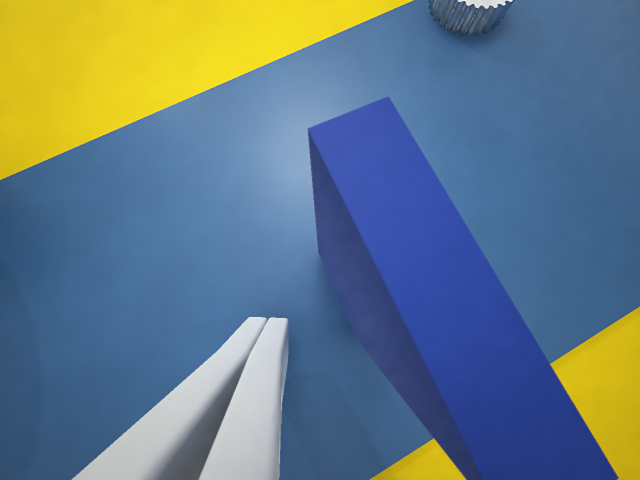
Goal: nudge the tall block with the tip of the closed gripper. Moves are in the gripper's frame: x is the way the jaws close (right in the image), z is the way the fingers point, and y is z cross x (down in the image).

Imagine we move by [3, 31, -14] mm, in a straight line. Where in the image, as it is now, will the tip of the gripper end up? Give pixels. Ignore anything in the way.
[265, 425]

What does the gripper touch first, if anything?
Nothing

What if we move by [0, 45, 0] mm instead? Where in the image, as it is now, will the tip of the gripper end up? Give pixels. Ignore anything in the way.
[266, 428]

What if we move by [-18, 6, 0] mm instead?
[231, 350]
